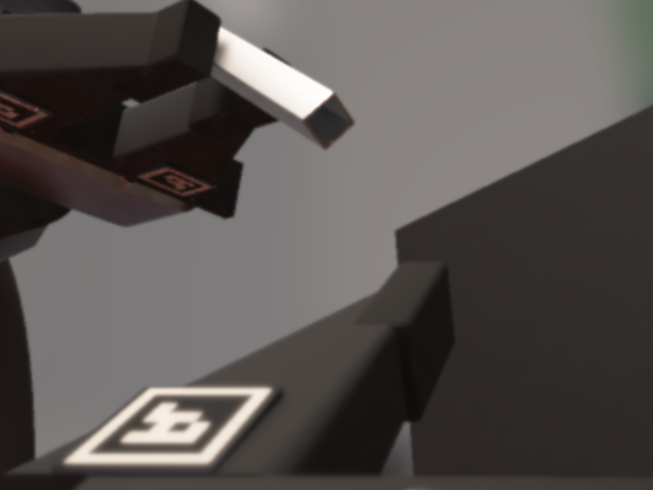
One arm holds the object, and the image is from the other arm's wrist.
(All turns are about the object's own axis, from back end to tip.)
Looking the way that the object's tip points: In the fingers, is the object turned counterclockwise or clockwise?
Counterclockwise
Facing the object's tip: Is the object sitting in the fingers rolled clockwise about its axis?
Yes
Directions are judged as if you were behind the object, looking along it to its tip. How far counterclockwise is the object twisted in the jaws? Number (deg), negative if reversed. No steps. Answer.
19
